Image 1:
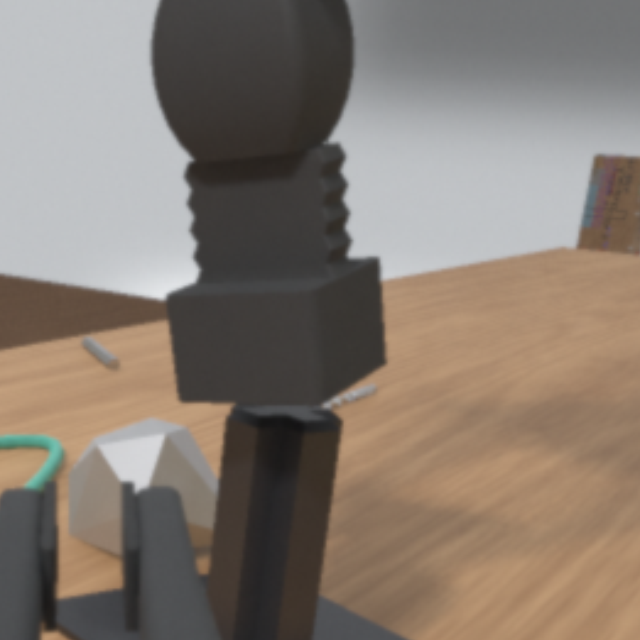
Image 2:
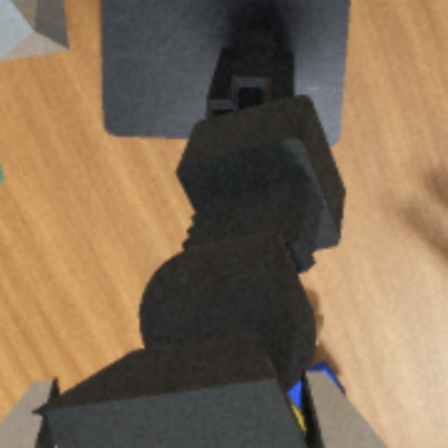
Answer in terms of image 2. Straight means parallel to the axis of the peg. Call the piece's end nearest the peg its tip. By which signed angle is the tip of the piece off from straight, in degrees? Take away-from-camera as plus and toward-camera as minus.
-11°

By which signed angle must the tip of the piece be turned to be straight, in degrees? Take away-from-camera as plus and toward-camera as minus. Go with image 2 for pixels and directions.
+11°

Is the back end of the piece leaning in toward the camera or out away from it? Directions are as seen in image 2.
away

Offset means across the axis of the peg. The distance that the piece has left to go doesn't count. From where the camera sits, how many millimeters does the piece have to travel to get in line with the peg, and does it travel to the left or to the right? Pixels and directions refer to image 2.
6.3 mm, to the left

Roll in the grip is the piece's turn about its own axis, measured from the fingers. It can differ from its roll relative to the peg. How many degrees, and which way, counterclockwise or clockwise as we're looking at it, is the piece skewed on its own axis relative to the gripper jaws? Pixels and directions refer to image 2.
21 degrees counterclockwise

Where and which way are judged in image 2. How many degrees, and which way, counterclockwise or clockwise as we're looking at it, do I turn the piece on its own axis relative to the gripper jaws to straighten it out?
21 degrees clockwise

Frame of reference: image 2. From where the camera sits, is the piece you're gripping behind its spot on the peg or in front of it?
Behind

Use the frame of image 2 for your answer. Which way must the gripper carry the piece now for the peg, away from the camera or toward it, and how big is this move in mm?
Toward the camera, 6.7 mm.

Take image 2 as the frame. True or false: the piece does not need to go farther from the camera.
True

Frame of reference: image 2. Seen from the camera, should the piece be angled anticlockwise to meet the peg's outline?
No

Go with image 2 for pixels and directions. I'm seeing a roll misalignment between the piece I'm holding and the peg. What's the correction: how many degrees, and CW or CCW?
22° CW

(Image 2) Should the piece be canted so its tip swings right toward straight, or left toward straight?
Left

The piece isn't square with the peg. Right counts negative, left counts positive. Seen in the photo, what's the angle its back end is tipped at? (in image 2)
5°

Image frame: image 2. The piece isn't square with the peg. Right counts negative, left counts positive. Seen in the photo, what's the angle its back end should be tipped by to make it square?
-5°
